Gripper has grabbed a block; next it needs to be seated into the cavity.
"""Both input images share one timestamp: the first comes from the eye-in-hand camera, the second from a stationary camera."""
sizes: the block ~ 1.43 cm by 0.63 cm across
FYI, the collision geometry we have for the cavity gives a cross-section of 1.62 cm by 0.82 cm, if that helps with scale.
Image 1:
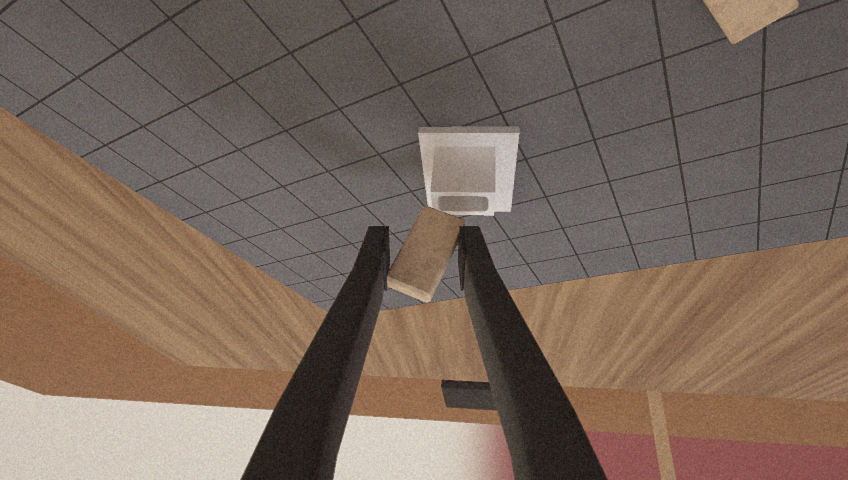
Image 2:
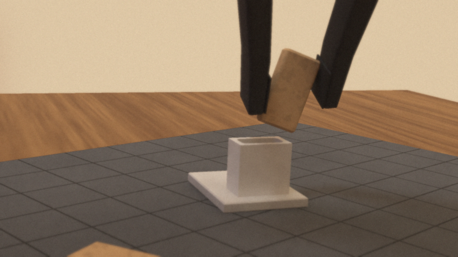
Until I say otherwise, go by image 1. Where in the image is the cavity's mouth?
[462, 203]
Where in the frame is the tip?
[444, 216]
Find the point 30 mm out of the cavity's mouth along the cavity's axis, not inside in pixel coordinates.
[458, 287]
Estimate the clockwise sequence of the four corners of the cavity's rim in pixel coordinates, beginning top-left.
[436, 195], [488, 196], [488, 211], [438, 211]
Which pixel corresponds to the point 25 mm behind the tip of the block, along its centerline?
[411, 282]
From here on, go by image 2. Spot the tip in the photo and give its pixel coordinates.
[274, 126]
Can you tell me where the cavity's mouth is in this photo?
[260, 140]
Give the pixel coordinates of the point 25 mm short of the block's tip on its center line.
[299, 62]
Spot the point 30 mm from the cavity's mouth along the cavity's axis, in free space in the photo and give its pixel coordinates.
[264, 58]
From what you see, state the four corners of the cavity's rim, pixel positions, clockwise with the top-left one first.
[235, 138], [275, 137], [285, 142], [243, 143]
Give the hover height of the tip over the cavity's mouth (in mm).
5.0 mm
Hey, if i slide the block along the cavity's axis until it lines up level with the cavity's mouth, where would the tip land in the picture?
[273, 140]
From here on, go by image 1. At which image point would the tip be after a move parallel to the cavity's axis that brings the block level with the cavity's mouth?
[445, 203]
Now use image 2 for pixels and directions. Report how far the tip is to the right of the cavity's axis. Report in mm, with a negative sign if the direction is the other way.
5.0
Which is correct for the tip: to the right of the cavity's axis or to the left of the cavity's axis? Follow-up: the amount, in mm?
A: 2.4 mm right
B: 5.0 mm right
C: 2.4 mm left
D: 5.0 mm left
B
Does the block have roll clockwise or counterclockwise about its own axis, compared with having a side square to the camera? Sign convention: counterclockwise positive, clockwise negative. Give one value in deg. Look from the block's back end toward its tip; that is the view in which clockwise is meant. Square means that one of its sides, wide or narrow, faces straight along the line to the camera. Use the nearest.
22
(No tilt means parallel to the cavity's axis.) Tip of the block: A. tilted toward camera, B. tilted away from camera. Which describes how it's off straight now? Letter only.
A
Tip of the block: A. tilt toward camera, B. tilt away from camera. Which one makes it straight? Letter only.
B
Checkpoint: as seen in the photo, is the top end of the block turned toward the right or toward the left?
right
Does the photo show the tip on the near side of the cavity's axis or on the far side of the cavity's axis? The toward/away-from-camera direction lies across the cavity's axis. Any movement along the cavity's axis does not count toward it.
far side
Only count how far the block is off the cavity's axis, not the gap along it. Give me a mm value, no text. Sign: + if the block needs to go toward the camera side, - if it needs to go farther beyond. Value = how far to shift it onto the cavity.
2.2
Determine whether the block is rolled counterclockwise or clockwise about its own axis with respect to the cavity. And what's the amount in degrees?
clockwise, 5°
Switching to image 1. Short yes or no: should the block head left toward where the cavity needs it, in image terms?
No
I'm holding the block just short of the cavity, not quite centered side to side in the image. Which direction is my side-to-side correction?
Rightward.
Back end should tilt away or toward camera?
toward
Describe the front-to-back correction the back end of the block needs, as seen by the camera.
Leaning toward the camera
